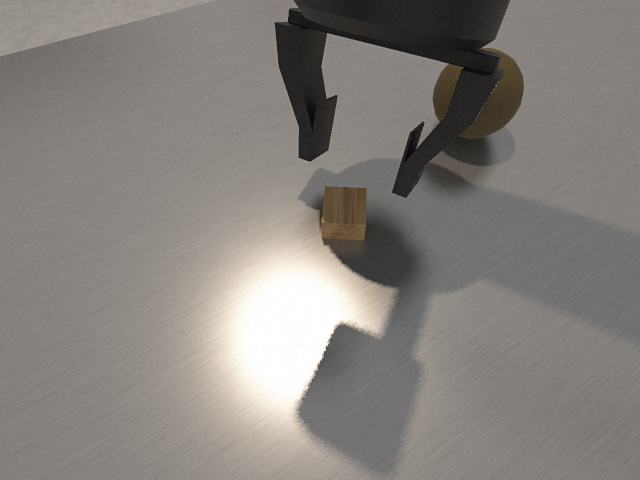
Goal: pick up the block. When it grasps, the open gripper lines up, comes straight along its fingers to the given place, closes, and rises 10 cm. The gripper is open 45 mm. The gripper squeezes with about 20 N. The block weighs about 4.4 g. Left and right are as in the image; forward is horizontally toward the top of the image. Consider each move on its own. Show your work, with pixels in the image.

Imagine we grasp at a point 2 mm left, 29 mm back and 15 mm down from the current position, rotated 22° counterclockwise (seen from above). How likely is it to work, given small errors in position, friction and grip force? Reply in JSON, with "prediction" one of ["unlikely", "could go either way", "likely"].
Open fingertips: (311, 228) and (401, 236)
Their height above the table: 8 mm
Way in: clear.
The fingers overlap it by 9 mm from their tips.
Width at the pads: 22 mm
Once gripped, the pads press on it head-on.
Weight: about 4.4 g
Center of mass: (344, 212)
The pads can hold that.
Answer: {"prediction": "likely"}

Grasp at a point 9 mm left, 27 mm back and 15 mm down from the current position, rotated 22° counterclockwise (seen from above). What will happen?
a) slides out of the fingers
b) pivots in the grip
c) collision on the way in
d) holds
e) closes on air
Open fingertips: (297, 225) and (385, 233)
Their height above the table: 9 mm
Way in: clear.
The fingers overlap it by 9 mm from their tips.
Width at the pads: 21 mm
Once gripped, the pads press on it head-on.
Weight: about 4.4 g
Center of mass: (344, 212)
The pads can hold that.
Answer: d

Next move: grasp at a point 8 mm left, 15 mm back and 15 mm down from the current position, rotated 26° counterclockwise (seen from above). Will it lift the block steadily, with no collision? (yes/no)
Open fingertips: (298, 209) and (384, 213)
Their height above the table: 9 mm
Way in: clear.
The fingers overlap it by 9 mm from their tips.
Width at the pads: 21 mm
Once gripped, the pads press on it head-on.
Weight: about 4.4 g
Center of mass: (344, 212)
The pads can hold that.
Answer: yes

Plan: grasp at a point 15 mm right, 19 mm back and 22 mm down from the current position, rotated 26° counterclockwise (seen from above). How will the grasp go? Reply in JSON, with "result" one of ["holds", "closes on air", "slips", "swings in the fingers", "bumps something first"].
Open fingertips: (343, 223) and (428, 226)
Their height above the table: 1 mm
Way in: a finger hits the block at (332, 188).
Answer: {"result": "bumps something first"}

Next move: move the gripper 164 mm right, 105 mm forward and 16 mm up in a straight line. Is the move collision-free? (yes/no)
Path of the gripper's tip: (357, 170) to (605, 34)
Height above the table: 23 mm to 39 mm
After 78 mm, a finger hits the ball at (435, 94).
Answer: no

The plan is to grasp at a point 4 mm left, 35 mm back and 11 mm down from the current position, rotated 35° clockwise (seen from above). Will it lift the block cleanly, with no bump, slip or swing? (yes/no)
Open fingertips: (331, 205) and (376, 271)
Their height above the table: 12 mm
Way in: a finger hits the block at (344, 188).
Answer: no

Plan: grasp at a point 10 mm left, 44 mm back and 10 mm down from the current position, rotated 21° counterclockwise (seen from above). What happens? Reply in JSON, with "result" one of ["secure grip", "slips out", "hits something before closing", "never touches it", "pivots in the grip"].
Open fingertips: (293, 245) and (389, 256)
Their height above the table: 14 mm
Way in: clear.
Between the pads: nothing. They close 5 mm to the side of it.
Answer: {"result": "never touches it"}

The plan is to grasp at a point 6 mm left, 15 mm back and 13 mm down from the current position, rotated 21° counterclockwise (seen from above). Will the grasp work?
Open fingertips: (303, 204) and (389, 212)
Their height above the table: 10 mm
Way in: clear.
The fingers overlap it by 7 mm from their tips.
Width at the pads: 22 mm
Once gripped, the pads press on it head-on.
Weight: about 4.4 g
Center of mass: (344, 212)
The pads can hold that.
Answer: Yes.
